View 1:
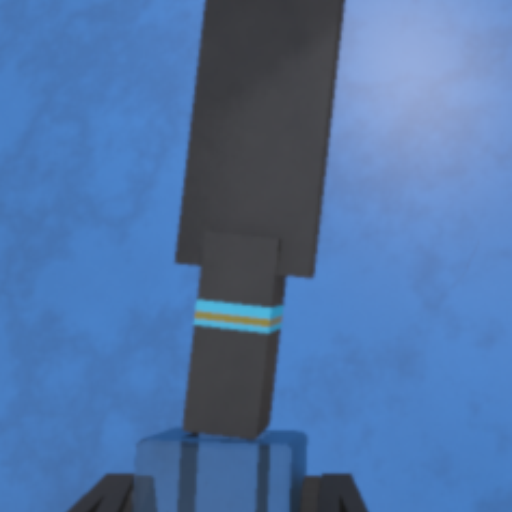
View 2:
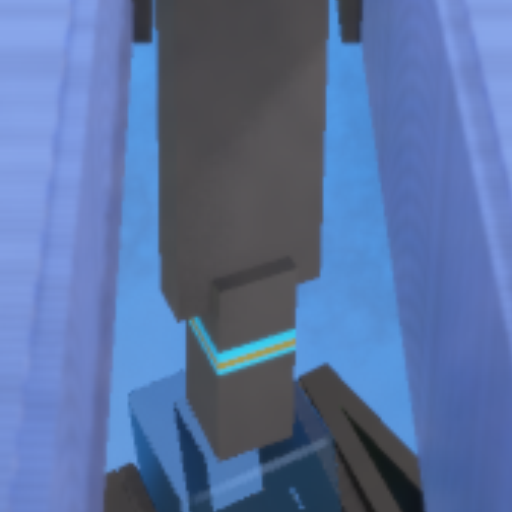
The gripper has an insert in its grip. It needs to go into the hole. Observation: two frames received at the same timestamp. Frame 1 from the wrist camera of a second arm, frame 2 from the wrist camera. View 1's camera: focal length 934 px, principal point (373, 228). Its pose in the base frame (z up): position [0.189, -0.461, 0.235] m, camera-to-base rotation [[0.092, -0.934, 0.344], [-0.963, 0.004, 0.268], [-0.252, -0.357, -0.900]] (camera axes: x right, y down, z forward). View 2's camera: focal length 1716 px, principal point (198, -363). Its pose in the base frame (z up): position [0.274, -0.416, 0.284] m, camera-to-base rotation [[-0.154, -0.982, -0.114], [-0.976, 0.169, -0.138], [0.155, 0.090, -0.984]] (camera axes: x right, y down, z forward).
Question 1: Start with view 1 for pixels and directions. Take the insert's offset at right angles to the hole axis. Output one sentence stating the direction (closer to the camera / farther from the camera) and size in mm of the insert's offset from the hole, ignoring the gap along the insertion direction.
The insert is 2 mm closer to the camera.

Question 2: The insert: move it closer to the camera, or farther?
Farther

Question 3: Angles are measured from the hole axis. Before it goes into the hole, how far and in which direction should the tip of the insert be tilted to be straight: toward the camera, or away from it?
6° toward the camera

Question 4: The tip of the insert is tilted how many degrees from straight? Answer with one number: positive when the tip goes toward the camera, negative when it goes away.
-6°

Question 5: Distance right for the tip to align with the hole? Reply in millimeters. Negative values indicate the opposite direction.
0

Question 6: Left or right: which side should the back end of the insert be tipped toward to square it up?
Left

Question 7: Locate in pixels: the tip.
(227, 429)

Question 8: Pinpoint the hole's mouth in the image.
(227, 435)

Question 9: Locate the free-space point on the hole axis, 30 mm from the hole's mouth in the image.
(243, 99)

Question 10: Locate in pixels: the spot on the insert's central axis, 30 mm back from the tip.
(266, 82)

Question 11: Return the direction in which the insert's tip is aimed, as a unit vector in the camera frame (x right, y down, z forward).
[-0.11, 0.99, -0.03]

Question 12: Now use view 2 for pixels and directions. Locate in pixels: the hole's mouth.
(227, 413)

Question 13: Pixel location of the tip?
(239, 420)

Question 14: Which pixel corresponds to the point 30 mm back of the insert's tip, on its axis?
(242, 103)

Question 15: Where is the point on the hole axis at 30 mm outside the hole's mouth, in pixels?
(183, 90)

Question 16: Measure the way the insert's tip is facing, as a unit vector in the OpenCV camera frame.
[0.00, 0.92, 0.39]

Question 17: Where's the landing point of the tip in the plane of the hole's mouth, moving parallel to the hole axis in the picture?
(239, 426)

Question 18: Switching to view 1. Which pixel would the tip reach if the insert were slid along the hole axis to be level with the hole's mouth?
(226, 437)
